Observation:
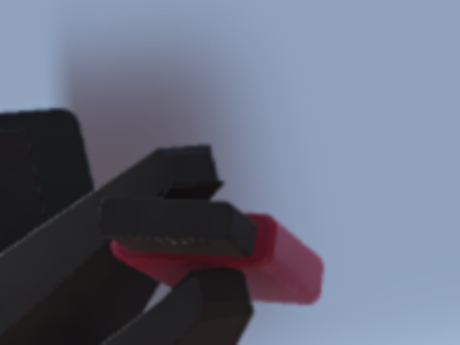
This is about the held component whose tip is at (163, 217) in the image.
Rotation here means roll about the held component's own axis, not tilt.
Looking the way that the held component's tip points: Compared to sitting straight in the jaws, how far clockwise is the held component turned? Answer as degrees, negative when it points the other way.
-21.7
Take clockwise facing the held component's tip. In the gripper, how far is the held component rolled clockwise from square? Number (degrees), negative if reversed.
21.7
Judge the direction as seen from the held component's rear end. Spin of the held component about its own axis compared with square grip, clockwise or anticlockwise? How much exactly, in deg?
21.7 deg anticlockwise
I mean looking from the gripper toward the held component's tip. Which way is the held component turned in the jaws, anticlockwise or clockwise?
Anticlockwise
